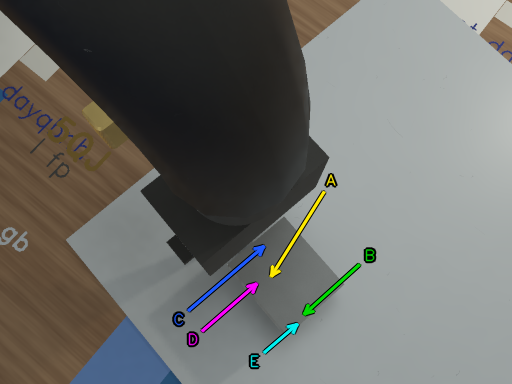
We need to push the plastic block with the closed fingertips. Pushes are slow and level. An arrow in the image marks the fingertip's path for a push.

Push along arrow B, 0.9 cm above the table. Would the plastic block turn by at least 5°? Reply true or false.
true
